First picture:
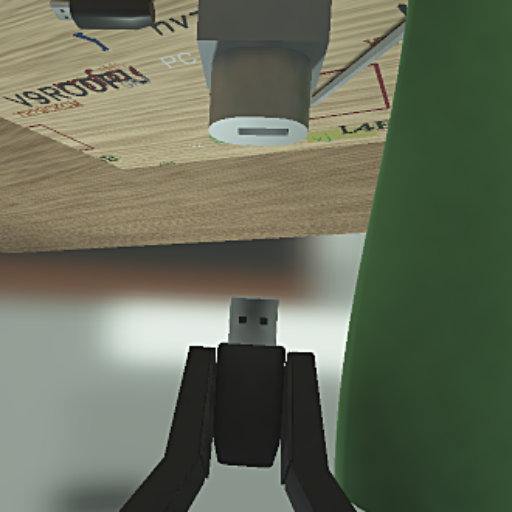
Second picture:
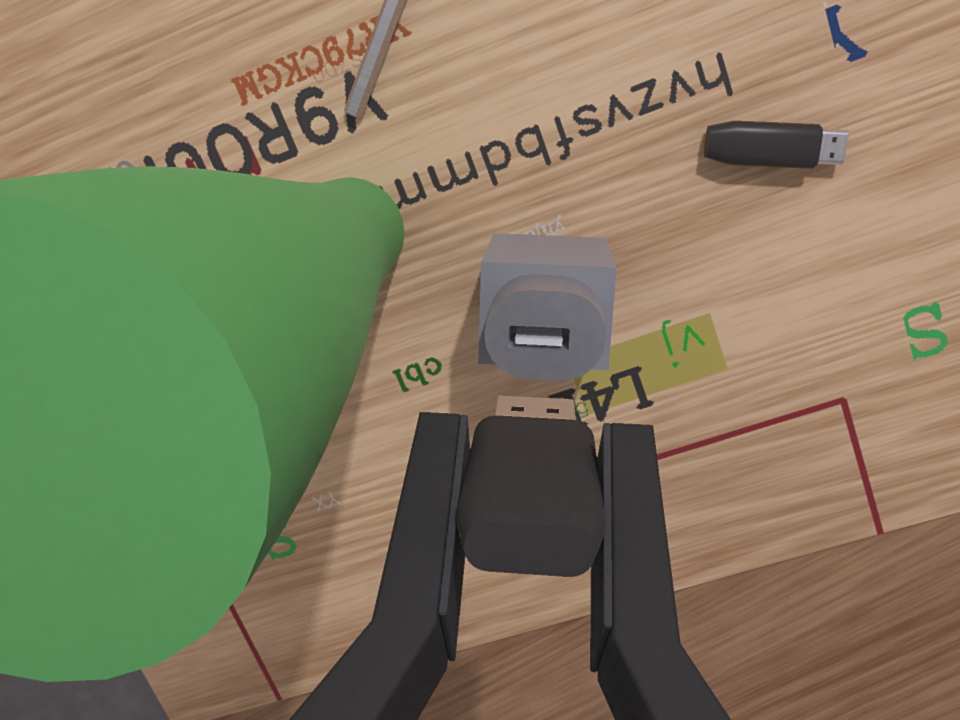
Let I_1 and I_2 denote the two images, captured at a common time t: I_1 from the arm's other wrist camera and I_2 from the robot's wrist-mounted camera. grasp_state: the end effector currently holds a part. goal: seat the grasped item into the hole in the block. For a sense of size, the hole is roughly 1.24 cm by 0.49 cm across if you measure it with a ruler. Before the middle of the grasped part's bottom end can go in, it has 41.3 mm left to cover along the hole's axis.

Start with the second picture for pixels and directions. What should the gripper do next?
It's lined up and straight, so slide it straight in.
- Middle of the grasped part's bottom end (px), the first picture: (254,297)
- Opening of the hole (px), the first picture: (263,131)
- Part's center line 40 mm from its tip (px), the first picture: (245,453)
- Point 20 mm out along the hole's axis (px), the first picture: (258,212)
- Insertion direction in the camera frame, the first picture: [0.05, -1.00, -0.05]
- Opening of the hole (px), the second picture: (538,338)
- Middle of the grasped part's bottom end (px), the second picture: (535,410)
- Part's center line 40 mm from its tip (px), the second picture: (529,538)
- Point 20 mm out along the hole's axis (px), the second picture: (537,368)
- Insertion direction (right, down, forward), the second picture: [0.08, -0.30, 0.95]
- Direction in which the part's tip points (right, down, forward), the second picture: [0.08, -0.30, 0.95]
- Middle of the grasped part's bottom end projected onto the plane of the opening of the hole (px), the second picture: (538,338)
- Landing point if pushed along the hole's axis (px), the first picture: (263,131)
